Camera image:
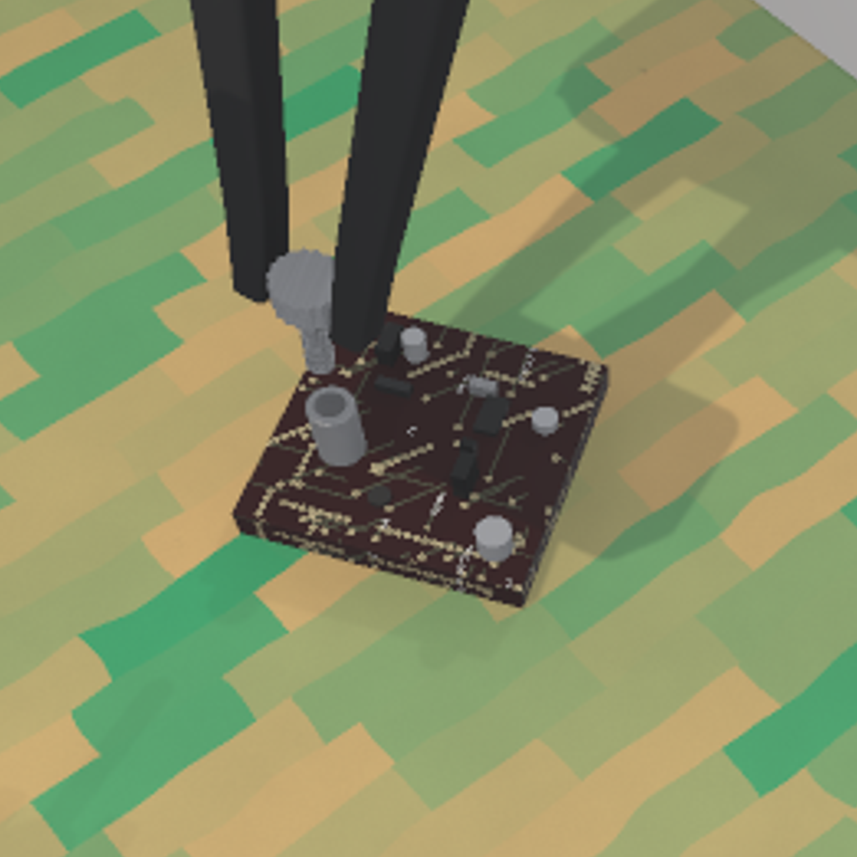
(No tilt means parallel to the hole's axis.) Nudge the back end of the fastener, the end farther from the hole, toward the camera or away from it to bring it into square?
Away from it
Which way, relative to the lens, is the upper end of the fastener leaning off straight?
Toward the lens
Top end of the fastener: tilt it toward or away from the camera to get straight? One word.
away
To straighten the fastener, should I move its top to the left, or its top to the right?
Top to the left
